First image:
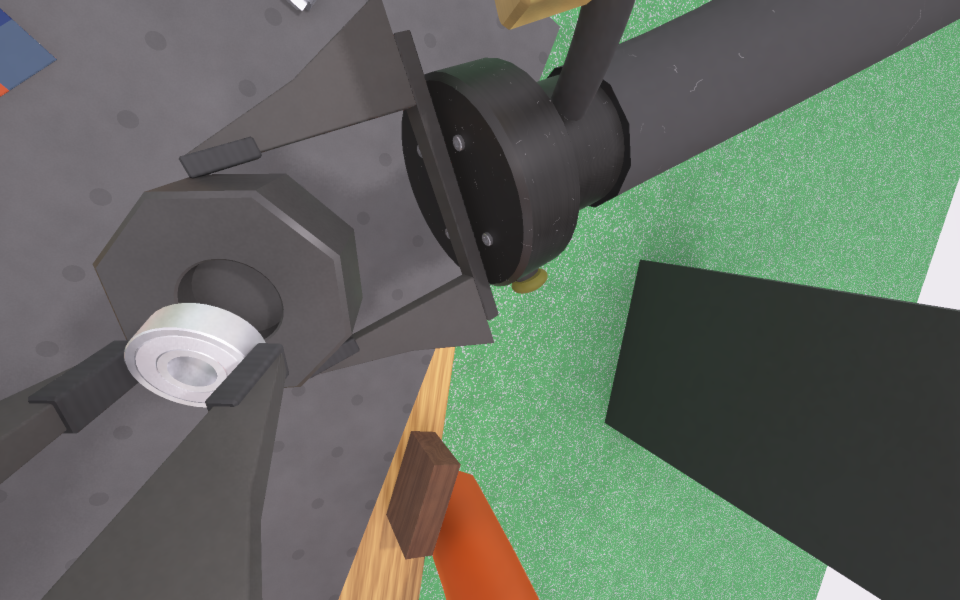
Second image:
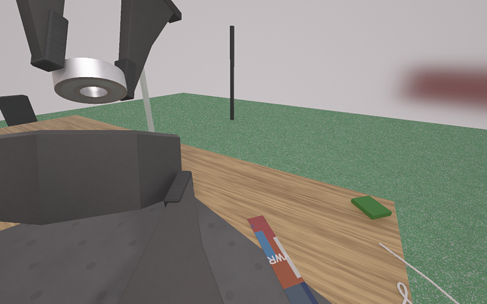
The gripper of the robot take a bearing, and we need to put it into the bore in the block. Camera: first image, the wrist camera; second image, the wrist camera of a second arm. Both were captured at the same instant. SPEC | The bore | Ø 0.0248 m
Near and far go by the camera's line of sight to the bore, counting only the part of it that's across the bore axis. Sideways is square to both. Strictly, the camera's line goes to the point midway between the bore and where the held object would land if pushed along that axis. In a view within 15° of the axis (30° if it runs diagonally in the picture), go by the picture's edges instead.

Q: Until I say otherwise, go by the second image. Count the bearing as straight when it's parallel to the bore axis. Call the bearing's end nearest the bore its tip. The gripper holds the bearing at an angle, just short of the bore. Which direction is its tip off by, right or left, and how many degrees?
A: Right, 5.2 degrees
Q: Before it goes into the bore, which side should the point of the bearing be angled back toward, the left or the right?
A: It should be angled back toward the left.
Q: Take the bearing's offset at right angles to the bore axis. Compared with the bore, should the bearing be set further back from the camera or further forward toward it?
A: Further back
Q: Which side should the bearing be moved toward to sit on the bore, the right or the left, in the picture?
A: right
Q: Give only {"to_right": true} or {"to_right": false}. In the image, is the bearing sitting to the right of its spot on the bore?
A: {"to_right": false}
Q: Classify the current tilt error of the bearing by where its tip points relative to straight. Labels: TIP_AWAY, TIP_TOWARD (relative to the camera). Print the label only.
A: TIP_TOWARD
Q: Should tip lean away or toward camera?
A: away
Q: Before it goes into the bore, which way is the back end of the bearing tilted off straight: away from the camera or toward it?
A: The back end is tilted 11.1° away from the camera.
